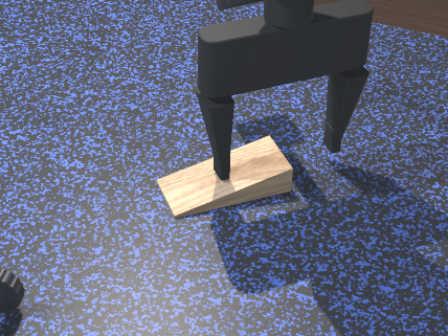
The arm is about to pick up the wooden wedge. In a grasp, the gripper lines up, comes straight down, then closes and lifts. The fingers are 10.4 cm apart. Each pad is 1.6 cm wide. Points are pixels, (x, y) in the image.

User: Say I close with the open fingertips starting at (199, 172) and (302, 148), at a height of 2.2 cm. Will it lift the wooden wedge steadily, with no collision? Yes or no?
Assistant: No
